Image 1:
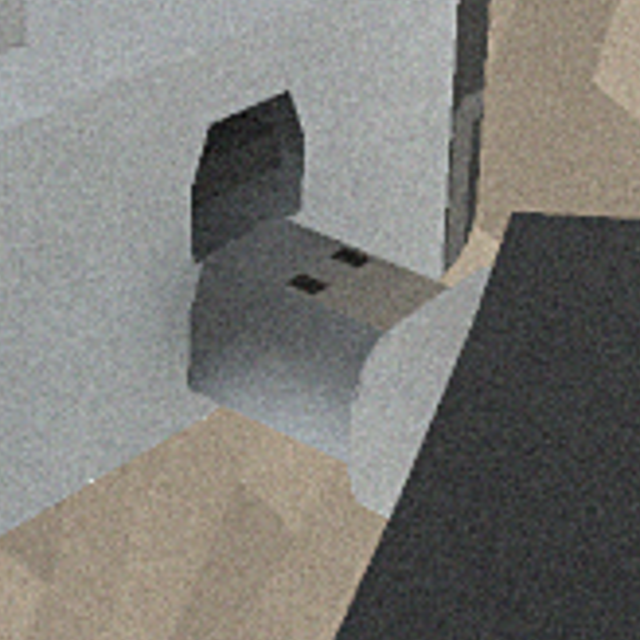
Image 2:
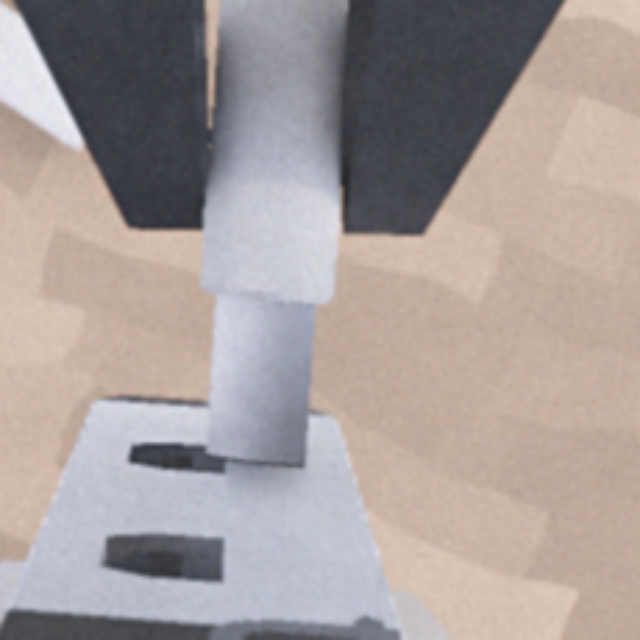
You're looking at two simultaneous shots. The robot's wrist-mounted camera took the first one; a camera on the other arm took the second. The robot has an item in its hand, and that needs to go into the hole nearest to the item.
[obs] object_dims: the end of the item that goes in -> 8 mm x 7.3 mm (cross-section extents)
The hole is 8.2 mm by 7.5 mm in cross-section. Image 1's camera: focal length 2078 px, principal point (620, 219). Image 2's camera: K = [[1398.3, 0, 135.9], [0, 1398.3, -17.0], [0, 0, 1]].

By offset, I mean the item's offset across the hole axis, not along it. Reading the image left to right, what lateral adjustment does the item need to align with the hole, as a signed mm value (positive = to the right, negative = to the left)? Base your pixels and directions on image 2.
-6.0 mm
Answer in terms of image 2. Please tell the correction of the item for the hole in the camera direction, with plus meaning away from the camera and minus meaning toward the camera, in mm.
+1.9 mm
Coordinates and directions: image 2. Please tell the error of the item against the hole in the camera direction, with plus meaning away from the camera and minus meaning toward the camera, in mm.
-1.9 mm
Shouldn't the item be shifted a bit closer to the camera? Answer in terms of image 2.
No
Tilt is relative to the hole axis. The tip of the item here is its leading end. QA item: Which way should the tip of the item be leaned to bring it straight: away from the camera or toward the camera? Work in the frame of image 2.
The tip should be leaned 4° away from the camera.
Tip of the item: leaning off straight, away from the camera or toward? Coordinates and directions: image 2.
Toward
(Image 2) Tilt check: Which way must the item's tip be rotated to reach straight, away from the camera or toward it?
The tip must be rotated 4° away from the camera.
